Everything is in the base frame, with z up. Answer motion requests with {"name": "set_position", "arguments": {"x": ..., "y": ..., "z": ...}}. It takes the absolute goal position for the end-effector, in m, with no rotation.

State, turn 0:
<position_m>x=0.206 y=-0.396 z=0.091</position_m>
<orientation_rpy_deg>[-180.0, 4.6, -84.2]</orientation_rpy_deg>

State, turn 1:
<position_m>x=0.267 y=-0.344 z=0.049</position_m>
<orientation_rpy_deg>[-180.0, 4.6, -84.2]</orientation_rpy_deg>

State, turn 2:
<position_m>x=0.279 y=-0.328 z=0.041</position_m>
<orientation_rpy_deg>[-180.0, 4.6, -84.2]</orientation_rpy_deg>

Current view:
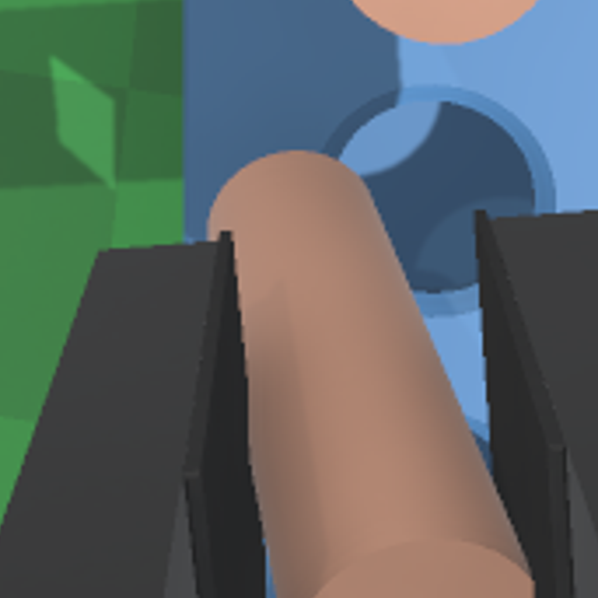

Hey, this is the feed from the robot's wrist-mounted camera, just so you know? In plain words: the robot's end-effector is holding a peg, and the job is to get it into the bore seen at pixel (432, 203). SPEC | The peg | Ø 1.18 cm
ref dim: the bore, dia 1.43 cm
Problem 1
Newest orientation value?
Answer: [-180.0, 4.6, -84.2]
